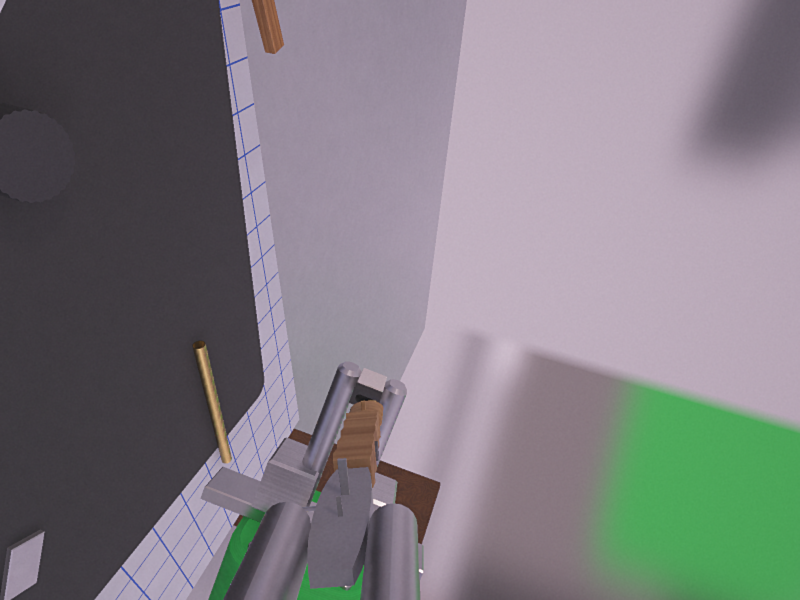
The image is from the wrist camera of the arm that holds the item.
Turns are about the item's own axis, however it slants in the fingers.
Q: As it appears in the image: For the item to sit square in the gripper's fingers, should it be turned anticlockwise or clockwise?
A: Clockwise
